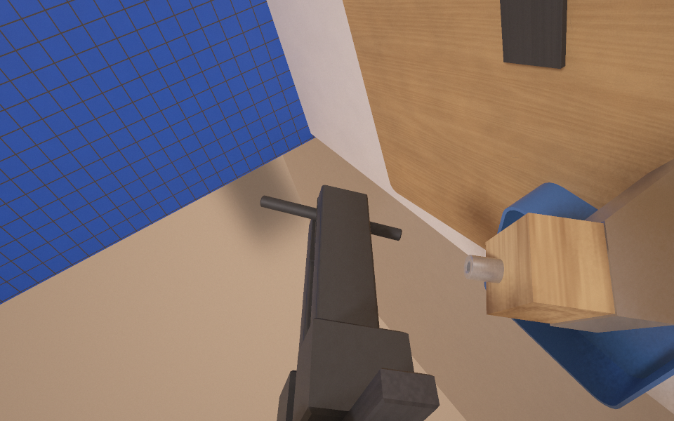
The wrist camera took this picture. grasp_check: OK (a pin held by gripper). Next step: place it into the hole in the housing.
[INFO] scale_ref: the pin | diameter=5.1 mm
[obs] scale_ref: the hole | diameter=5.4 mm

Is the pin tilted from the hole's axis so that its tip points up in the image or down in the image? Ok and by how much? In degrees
Down, 6°

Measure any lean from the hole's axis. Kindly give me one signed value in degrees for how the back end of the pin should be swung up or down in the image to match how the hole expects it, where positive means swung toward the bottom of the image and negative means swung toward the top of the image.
+6°
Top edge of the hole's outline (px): (468, 260)

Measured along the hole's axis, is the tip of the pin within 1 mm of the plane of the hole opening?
No

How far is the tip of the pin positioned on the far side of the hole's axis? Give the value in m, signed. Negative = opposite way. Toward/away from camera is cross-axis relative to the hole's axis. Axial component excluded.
-0.0078

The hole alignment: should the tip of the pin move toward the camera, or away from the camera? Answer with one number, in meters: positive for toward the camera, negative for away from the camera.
-0.0078
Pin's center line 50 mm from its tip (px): (286, 206)
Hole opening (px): (467, 266)

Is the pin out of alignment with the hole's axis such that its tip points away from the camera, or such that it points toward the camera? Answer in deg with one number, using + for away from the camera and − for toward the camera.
-4
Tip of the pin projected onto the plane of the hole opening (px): (476, 246)
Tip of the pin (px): (400, 235)

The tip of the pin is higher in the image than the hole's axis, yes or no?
Yes
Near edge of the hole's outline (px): (469, 267)
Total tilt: 7°
